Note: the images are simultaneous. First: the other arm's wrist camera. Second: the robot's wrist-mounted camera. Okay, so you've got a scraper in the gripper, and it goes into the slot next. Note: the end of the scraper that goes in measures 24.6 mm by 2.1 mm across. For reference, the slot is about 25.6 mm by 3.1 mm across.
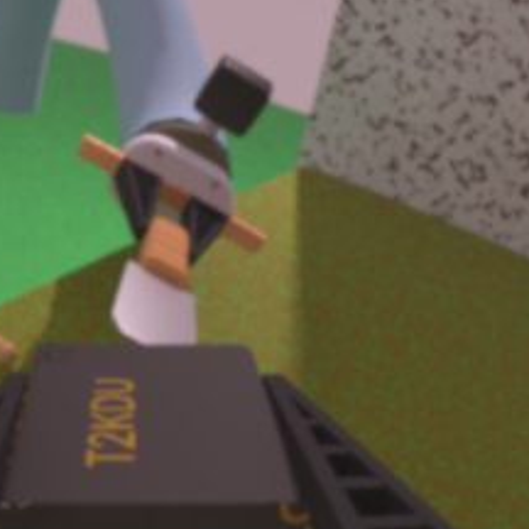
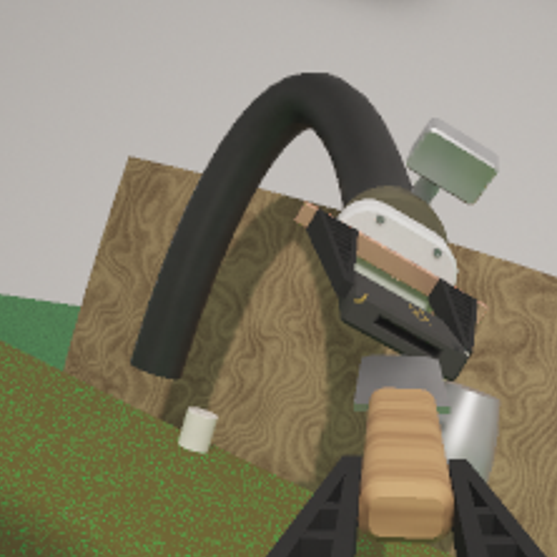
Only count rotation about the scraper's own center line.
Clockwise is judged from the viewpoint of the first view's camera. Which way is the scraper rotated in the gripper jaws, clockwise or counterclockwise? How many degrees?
0.0°

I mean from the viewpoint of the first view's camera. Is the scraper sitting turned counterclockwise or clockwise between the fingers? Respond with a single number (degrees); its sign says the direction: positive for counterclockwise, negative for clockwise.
0.0

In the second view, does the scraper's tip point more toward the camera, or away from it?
away
